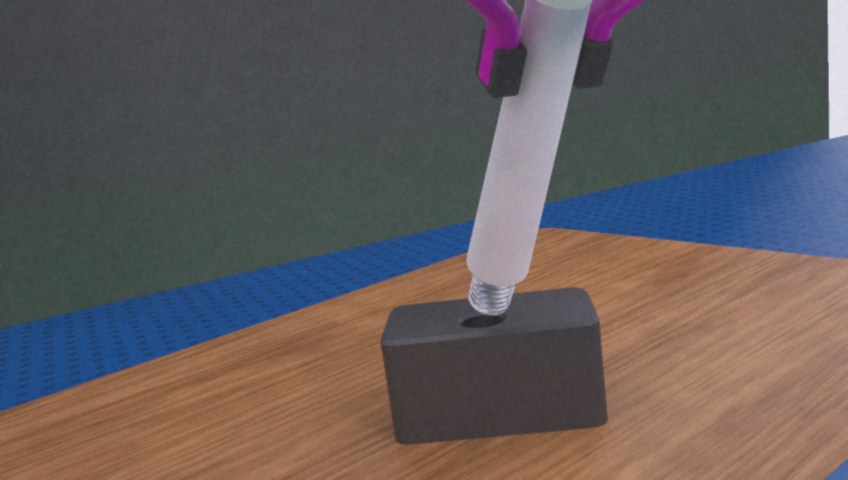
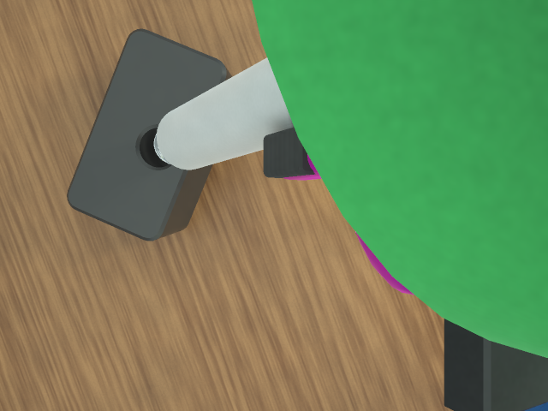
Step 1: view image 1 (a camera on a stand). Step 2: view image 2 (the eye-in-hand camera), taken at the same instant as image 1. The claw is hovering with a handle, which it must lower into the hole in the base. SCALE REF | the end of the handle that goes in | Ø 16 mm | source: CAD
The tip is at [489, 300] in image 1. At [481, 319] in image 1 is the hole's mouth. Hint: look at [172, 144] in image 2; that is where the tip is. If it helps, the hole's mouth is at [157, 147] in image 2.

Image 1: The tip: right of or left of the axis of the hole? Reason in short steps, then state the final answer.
Tip at [489, 300], hole at [481, 319]
Gap along the axis ≈ 9.9 mm
Pushed straight in, it lands at [491, 325]
Its miss has a component of 9.2 px right
Scale that way ≈ 2.61 px/mm
Offset = 9.2 / 2.61 = 3.5 mm
Answer: Right

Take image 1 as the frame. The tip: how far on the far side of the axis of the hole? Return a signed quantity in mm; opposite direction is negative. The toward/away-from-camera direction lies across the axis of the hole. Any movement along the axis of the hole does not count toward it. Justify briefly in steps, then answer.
Image 1: tip at [489, 300], hole at [481, 319]
Image 2: tip at [172, 144], hole at [157, 147]
Let g be the gap along the axis, d the offset away from image 1's camera, and s the offset to the right in image 1
s ≈ 3.5 mm
In image 1 it looks 6.5 mm out along the axis: 0.95 g + 0.32 d = 6.5
In image 2 it looks -5.4 mm out along the axis: 0.33 g + 0.94 d - 0.12 s = -5.4
Solving: g = 9.8 mm, d = -8.7 mm
Answer: -8.7

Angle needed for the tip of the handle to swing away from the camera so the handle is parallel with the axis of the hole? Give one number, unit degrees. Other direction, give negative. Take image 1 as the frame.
-30

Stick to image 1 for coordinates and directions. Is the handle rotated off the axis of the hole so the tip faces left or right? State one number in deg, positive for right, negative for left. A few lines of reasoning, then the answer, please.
Tip at [489, 300]
50 mm back along its center line: [512, 199]
If it were straight, that would be at [473, 169]
The difference has a component of 33.2 px right
At about 2.89 px/mm, that's 33.2 / 2.89 = 11.5 mm
Its tail end leans asin(11.5 / 50) = 13° that way, so its tip points left
Answer: -13
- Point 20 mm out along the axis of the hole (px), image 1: [476, 269]
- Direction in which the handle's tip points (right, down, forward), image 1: [-0.11, 0.72, 0.68]
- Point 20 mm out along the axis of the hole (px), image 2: [140, 142]
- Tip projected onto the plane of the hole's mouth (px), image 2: [179, 147]

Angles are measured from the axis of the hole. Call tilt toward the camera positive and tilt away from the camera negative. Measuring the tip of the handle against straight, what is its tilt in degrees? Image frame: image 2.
-31°

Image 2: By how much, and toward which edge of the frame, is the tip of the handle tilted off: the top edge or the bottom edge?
10° toward the bottom edge
